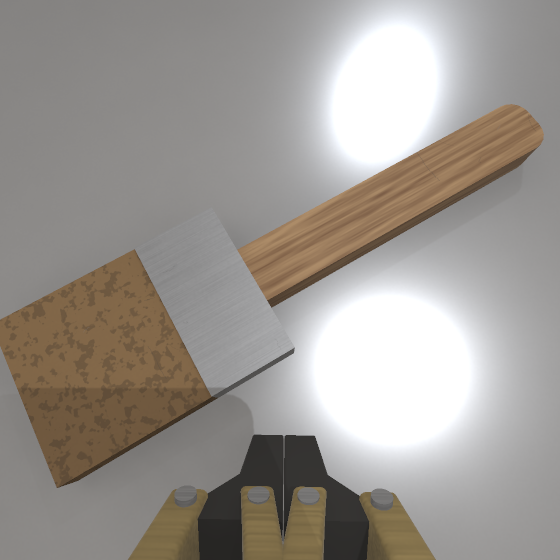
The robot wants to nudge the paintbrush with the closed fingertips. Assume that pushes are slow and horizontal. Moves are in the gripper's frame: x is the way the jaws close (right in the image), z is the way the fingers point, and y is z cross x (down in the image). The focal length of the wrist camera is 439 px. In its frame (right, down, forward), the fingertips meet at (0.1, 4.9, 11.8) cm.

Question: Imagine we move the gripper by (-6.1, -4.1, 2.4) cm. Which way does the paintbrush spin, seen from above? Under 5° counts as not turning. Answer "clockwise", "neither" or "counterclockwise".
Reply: clockwise
